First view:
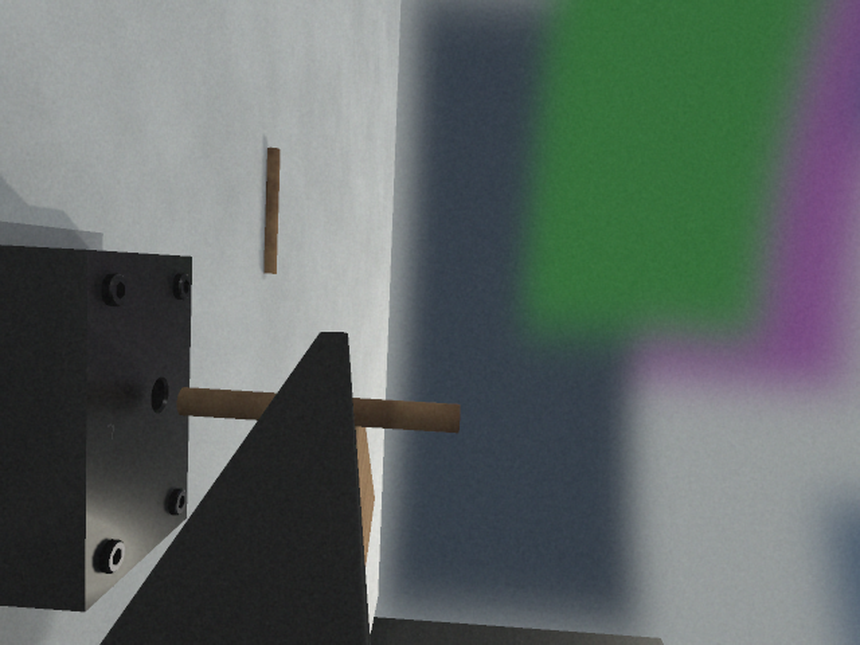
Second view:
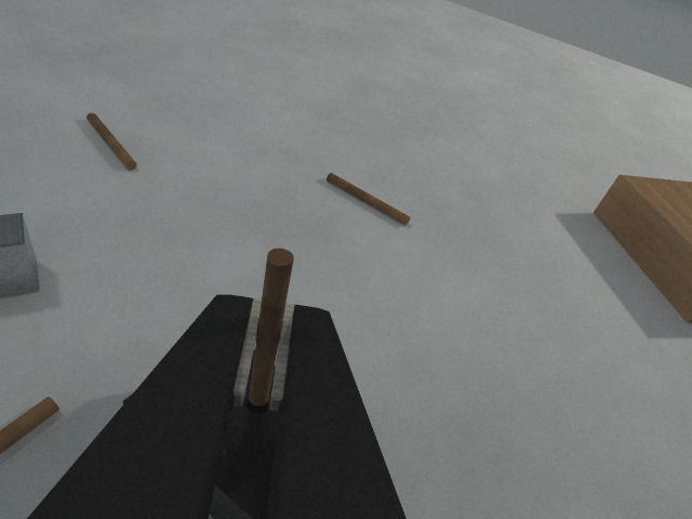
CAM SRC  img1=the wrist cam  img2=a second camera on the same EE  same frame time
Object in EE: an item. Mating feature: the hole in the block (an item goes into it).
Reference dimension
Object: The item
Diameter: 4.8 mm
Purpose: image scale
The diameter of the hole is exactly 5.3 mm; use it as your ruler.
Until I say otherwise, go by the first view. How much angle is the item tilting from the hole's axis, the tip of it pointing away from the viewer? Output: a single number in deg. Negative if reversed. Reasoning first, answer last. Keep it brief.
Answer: If it were straight, the item would be seen about 66° from end-on
It's seen about 66° from end-on
Its rear end leans 66 - 66 = 0°
=> 0
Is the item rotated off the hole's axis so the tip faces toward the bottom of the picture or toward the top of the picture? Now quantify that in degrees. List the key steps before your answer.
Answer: Tip at (183, 401)
30 mm back along its center line: (358, 412)
If it were straight, that would be at (358, 412)
The difference has a component of 0.0 px toward the top of the picture
At about 6.01 px/mm, that's 0.0 / 6.01 = 0.0 mm
Its rear end leans asin(0.0 / 30) = 0° that way
=> 0 degrees
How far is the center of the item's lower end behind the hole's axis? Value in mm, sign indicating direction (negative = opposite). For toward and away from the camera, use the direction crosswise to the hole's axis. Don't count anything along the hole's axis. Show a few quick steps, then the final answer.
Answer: The first view: tip at (183, 401), hole at (160, 395)
The second view: tip at (258, 397), hole at (257, 403)
Let g be the gap along the axis, d the offset away from the first view's camera, and s the offset downward in the first view
s ≈ 0.8 mm
In the first view it looks 3.7 mm out along the axis: 0.9 g + 0.43 d = 3.7
In the second view it looks 0.1 mm across the axis (right is positive): 0.75 d + 0.67 s = 0.1
Solving: g = 4.4 mm, d = -0.6 mm
=> -0.6
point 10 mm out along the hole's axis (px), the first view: (217, 398)
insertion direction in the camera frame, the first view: [-1.00, -0.06, 0.03]
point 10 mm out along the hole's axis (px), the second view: (260, 380)
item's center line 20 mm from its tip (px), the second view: (266, 347)
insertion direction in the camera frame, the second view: [-0.20, 0.73, 0.66]
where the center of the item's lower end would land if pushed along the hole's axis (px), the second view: (257, 406)
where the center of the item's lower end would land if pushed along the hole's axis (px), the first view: (158, 399)
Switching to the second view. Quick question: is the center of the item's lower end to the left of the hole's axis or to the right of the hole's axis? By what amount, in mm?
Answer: right, 0.1 mm
